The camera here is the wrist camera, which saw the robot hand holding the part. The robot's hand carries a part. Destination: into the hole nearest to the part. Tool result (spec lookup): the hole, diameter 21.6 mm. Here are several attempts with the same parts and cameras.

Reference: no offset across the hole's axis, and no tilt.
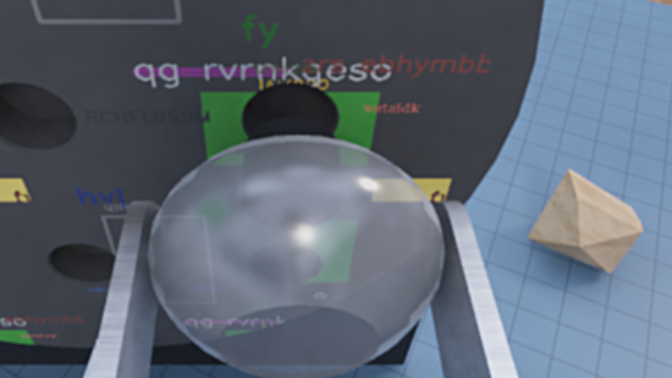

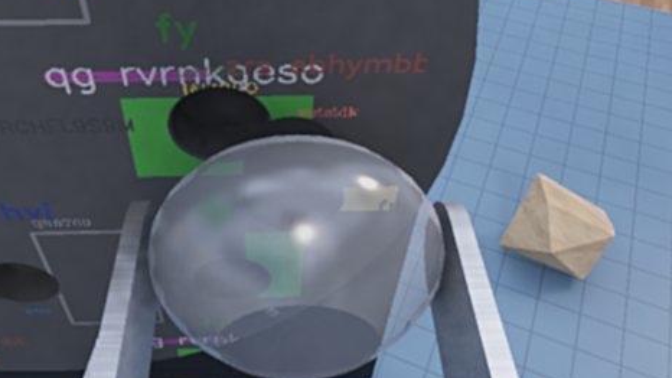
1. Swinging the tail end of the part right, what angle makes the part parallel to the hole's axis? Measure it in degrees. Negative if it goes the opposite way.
1
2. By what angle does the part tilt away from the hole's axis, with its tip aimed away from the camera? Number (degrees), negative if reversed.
-1
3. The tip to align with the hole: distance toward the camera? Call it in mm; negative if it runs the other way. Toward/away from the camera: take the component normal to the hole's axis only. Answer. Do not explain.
5.7
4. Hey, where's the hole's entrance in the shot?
(220,127)
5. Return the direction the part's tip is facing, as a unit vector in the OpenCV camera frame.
[0.00, -0.74, 0.67]

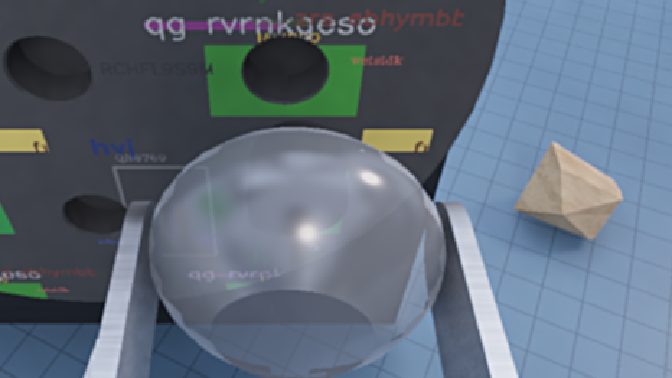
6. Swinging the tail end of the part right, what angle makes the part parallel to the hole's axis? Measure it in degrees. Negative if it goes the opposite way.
3
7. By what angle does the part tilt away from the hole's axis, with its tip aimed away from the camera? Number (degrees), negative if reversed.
5
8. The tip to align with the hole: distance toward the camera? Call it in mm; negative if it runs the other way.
-0.5
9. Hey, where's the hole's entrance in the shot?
(285,72)
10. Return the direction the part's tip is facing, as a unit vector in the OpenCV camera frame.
[0.06, -0.68, 0.73]

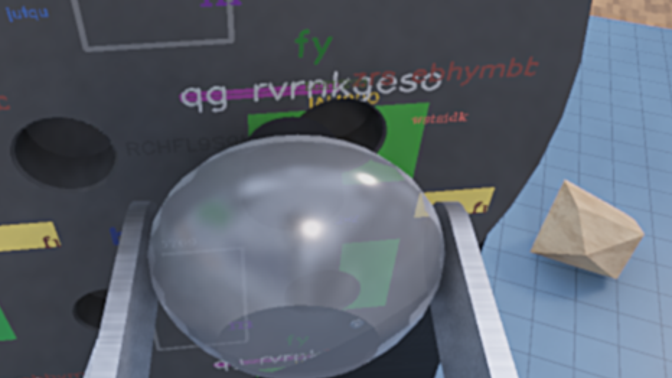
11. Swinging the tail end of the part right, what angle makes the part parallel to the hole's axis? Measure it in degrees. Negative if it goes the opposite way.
7
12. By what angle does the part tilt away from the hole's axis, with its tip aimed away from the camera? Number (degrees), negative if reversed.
-3
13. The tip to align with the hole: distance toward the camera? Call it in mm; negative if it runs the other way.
-2.6
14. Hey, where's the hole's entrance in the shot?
(337,138)
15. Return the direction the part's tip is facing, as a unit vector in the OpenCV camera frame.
[0.00, -0.74, 0.67]

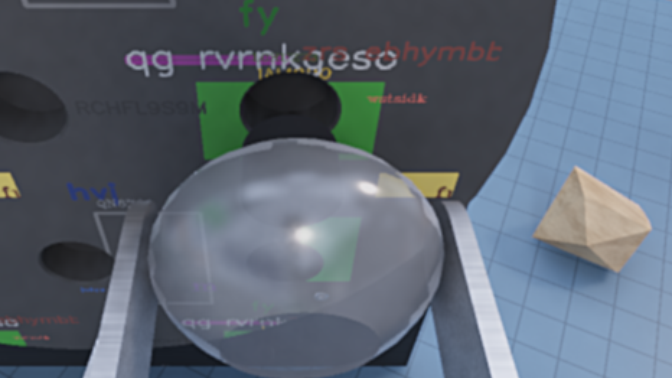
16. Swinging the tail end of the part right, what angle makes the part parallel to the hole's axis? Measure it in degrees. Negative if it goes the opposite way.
-1
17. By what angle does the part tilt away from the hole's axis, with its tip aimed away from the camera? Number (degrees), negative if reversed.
-3
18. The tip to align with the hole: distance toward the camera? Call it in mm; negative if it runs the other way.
5.1
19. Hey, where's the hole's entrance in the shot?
(290,111)
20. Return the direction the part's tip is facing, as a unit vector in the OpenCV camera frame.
[-0.02, -0.77, 0.64]
